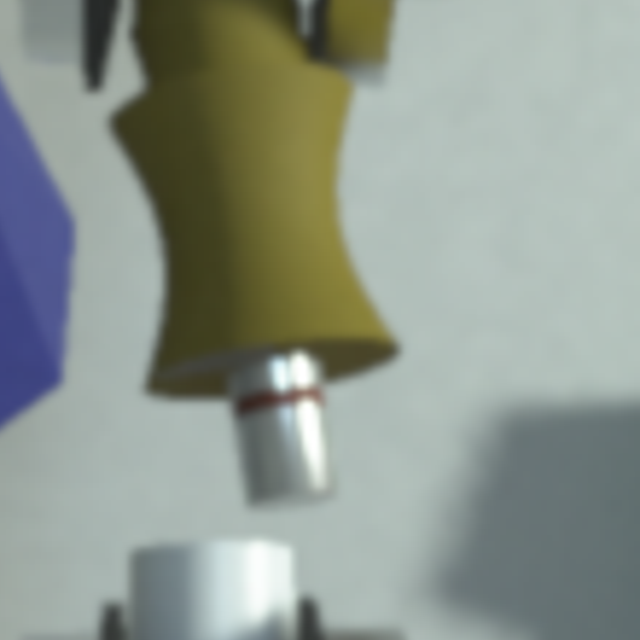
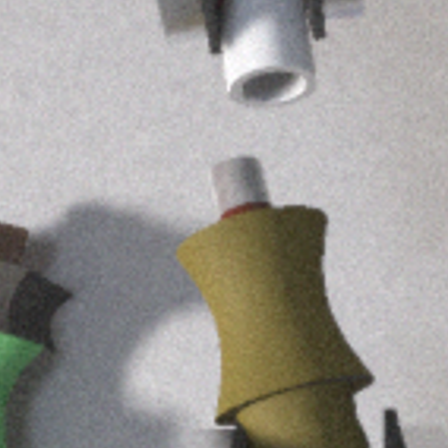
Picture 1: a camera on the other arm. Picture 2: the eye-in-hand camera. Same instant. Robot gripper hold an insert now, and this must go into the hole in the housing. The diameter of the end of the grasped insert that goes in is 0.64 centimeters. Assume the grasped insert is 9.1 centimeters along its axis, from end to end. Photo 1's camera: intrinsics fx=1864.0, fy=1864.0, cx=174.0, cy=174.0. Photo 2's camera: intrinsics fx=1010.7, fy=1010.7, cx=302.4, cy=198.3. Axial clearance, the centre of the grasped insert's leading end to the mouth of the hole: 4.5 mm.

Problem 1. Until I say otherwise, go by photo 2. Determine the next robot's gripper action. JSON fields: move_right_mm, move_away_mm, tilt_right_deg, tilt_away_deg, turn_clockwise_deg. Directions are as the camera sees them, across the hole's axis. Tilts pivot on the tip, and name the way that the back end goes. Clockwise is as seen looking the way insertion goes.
{"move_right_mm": 5.5, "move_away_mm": -10.4, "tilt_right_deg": -8, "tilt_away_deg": 0, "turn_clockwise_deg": 0}
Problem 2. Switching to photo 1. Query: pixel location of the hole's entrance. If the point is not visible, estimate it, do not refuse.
(210, 552)
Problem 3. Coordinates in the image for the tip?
(293, 502)
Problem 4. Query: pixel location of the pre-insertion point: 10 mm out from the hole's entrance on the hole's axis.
(208, 390)
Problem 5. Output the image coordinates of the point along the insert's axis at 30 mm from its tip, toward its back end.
(227, 87)
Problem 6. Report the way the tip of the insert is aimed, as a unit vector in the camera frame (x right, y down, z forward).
[0.14, 0.94, -0.31]
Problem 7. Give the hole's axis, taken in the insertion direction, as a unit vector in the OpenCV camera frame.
[0.01, 0.95, -0.32]
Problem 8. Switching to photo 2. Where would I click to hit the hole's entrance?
(272, 87)
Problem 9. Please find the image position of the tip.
(234, 168)
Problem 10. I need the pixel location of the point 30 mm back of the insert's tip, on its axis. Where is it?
(299, 417)
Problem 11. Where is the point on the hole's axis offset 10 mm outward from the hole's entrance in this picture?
(283, 171)
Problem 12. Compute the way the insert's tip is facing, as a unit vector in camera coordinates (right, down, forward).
[-0.26, -0.90, 0.36]
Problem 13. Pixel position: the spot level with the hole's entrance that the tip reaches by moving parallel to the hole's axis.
(230, 133)
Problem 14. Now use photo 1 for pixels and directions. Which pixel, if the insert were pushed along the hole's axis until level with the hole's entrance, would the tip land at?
(294, 570)
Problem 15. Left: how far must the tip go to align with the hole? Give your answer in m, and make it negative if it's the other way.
+0.0053
